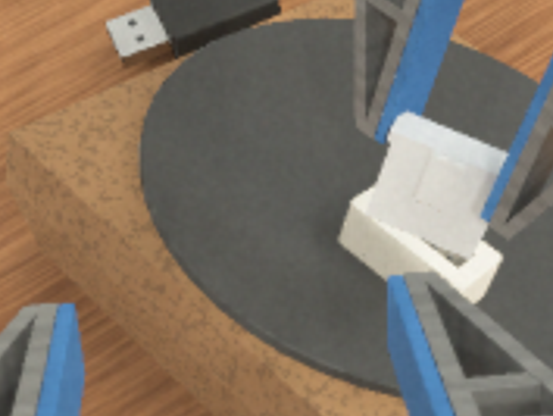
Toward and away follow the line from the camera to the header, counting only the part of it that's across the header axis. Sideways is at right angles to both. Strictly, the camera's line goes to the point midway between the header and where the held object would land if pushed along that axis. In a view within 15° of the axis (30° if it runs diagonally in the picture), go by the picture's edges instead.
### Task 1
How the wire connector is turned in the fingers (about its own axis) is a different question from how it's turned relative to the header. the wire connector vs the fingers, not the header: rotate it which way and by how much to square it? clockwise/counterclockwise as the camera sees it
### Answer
clockwise, 21°
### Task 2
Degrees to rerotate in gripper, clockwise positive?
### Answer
+21°
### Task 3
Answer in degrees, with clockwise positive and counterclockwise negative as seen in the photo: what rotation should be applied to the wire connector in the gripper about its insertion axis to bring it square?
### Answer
+21°
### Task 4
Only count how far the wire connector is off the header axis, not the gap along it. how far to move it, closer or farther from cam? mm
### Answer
farther, 10.7 mm
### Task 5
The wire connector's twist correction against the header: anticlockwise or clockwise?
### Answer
The twist correction is clockwise.
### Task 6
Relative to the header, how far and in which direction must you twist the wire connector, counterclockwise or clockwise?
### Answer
Twist it 21° clockwise.
